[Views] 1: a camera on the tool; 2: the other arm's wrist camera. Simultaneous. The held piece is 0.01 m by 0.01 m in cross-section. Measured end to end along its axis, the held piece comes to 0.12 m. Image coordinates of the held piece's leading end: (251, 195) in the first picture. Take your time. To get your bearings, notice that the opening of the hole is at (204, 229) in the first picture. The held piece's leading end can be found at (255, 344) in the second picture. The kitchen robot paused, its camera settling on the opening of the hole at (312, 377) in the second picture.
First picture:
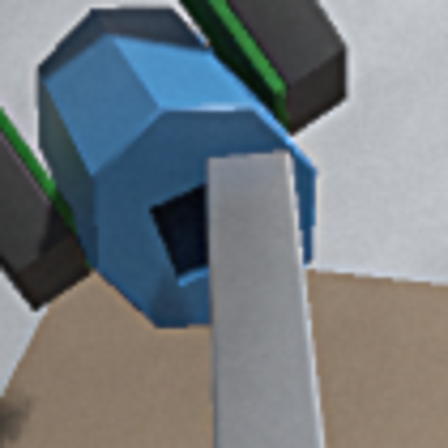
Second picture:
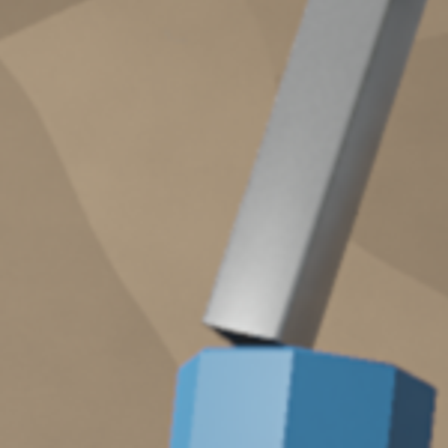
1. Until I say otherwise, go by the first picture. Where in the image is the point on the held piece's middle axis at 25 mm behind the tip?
(258, 284)
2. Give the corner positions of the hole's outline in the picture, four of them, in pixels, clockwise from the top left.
(148, 208), (229, 172), (259, 250), (180, 285)
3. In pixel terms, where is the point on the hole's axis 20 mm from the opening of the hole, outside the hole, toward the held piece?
(238, 283)
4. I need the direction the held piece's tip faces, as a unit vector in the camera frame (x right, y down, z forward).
[-0.01, -0.56, 0.83]
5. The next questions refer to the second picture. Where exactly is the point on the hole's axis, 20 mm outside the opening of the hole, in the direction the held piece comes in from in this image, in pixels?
(331, 204)
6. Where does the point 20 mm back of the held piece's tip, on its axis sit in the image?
(310, 177)
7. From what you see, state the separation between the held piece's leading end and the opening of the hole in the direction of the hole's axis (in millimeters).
2.7
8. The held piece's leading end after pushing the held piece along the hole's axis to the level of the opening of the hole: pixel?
(253, 367)
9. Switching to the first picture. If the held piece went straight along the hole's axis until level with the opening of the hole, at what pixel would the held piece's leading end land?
(247, 188)
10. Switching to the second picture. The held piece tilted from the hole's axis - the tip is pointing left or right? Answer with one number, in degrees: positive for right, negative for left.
-12
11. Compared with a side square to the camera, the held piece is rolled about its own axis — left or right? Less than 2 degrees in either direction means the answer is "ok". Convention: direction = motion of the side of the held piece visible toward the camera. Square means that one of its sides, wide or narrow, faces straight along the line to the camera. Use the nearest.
Left
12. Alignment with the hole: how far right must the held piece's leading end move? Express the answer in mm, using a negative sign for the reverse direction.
+6.8
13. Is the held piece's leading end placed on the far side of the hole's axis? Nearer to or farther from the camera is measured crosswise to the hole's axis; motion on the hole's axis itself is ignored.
No
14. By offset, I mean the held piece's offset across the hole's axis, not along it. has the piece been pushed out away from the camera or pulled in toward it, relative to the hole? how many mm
pulled in toward the camera, 1.6 mm
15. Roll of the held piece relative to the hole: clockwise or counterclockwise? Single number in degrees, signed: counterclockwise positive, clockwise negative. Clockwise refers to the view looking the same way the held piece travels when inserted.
-15
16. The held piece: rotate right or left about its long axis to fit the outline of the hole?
Right
